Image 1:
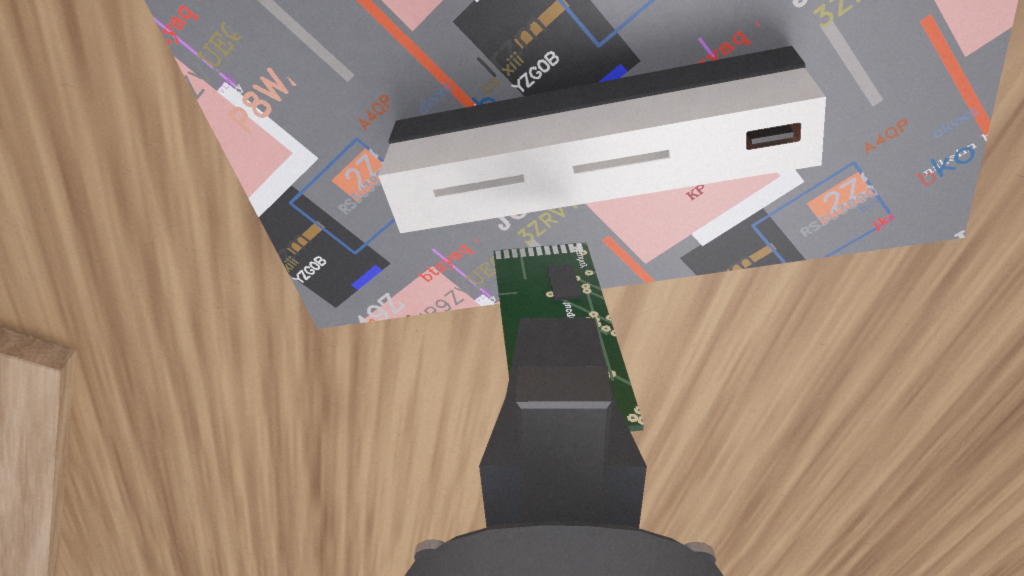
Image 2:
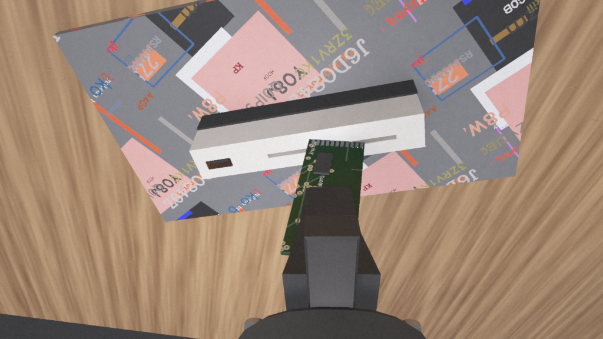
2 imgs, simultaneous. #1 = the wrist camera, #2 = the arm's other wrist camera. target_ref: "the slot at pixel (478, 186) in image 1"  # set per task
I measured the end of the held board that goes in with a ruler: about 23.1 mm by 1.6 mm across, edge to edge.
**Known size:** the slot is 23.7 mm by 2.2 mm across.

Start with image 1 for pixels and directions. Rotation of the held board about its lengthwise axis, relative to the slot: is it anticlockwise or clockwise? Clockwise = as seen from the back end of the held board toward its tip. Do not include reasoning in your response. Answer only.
clockwise

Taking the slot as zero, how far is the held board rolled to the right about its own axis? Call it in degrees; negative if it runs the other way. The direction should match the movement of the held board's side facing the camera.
+10

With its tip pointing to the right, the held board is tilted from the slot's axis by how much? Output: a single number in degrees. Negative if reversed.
-7

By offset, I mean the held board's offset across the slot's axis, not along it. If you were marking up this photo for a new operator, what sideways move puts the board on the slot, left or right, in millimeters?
Left, 16.5 mm

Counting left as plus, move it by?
16.5 mm

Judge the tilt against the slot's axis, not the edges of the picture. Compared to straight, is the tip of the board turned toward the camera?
No

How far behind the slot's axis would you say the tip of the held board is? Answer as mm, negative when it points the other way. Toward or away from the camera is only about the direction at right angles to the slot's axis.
+7.9

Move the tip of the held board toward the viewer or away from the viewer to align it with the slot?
toward
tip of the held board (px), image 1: (540, 248)
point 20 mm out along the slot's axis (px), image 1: (472, 231)
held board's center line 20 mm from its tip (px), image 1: (550, 298)
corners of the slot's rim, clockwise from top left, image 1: (432, 190), (523, 175), (524, 182), (435, 197)
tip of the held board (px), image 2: (336, 141)
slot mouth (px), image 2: (370, 140)
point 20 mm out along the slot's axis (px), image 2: (374, 168)
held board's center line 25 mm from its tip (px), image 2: (329, 182)
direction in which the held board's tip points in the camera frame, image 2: [0.17, -0.65, 0.74]
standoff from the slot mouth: 13.9 mm
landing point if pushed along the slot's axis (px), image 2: (335, 123)
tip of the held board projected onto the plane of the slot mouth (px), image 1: (540, 217)

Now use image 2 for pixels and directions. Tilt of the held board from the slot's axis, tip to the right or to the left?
right

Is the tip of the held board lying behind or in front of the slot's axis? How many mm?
in front, 11.5 mm

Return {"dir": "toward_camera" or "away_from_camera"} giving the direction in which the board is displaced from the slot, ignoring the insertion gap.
{"dir": "toward_camera"}
